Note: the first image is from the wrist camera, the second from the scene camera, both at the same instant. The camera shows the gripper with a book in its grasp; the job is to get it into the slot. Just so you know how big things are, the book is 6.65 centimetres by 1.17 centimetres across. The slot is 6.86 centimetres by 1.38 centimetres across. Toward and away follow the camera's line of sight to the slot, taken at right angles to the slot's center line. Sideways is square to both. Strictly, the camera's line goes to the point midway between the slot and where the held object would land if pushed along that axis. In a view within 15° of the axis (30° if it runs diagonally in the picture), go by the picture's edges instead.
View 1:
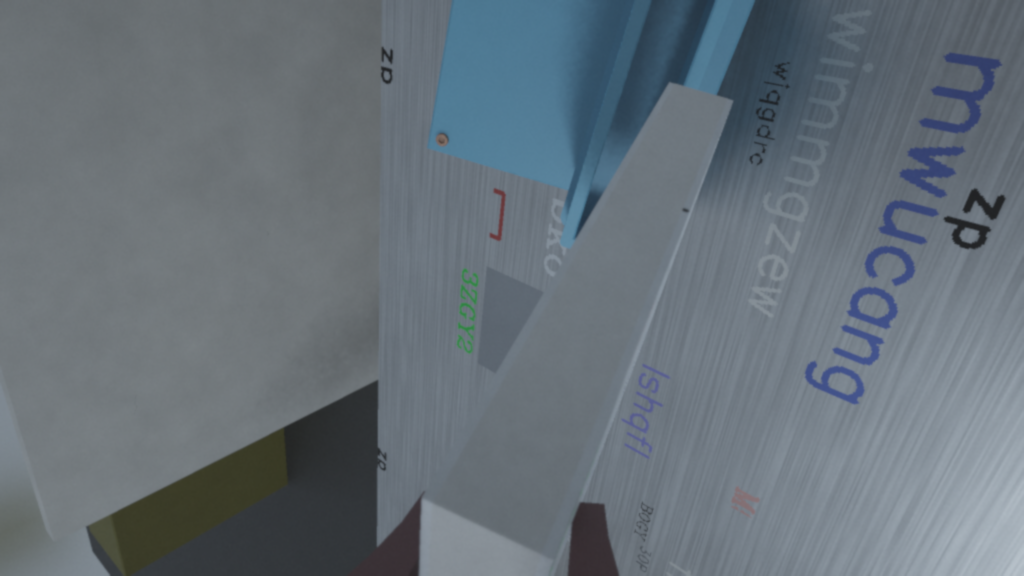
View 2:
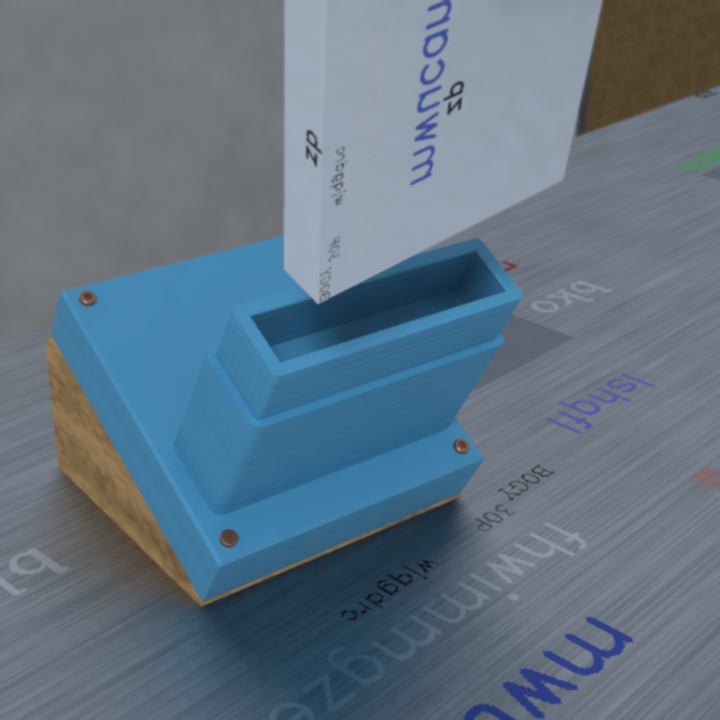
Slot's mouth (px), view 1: (637, 131)
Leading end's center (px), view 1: (652, 236)
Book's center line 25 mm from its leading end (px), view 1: (620, 308)
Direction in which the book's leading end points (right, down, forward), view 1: [0.39, -0.60, 0.70]
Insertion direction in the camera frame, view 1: [0.19, -0.50, 0.84]
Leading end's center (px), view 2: (429, 222)
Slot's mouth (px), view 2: (385, 301)
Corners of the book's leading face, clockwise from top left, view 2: (284, 269), (527, 151), (563, 179), (317, 304)
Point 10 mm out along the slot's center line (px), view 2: (399, 274)
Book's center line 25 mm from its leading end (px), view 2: (440, 129)
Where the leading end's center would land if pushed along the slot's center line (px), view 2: (372, 335)
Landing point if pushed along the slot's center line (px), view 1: (653, 172)
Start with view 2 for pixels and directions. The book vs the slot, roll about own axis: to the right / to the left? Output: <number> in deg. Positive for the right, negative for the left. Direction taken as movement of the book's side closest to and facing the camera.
3.6
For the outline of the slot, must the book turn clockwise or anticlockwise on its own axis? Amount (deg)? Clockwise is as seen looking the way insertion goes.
3.6° clockwise
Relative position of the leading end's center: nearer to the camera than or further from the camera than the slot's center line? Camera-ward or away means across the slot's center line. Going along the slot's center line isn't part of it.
Nearer
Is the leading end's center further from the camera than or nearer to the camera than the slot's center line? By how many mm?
11.9 mm nearer
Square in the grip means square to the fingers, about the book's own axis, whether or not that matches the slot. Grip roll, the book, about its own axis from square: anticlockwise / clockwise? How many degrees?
10.3° clockwise
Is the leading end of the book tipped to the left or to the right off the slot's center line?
Right
